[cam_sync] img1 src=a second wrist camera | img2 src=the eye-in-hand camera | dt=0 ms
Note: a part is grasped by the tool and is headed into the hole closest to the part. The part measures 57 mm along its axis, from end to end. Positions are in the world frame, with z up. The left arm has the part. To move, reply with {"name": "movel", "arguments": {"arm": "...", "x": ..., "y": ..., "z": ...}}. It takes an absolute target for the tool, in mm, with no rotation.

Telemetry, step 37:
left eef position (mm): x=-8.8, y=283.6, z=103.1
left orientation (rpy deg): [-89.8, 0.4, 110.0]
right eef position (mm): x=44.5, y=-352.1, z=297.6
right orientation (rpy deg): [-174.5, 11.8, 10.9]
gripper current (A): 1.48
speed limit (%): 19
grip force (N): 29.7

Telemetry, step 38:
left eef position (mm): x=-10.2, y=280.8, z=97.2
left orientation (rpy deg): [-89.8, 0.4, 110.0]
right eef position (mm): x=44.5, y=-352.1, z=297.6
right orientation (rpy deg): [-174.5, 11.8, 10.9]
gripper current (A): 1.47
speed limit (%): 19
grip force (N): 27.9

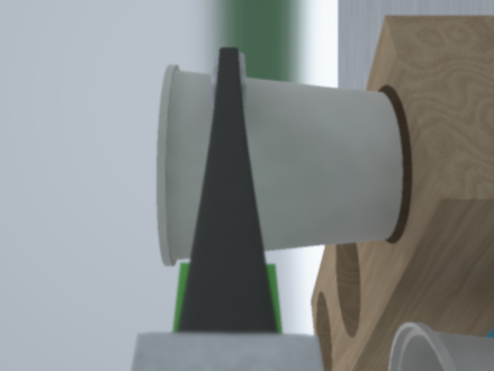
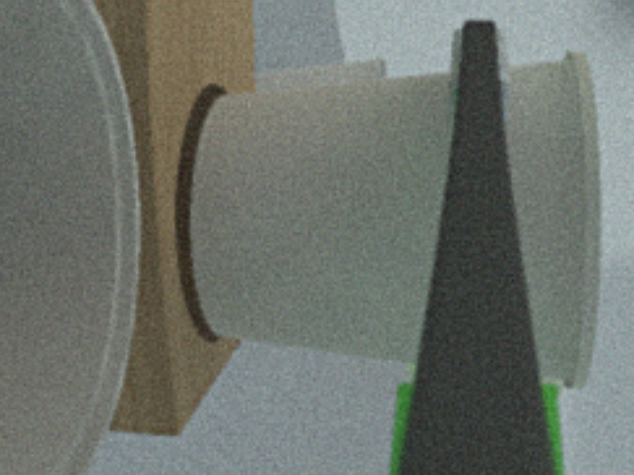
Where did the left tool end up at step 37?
x=-8.8, y=283.6, z=103.1
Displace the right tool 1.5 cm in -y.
{"name": "movel", "arguments": {"arm": "right", "x": 44.5, "y": -367.1, "z": 297.6}}
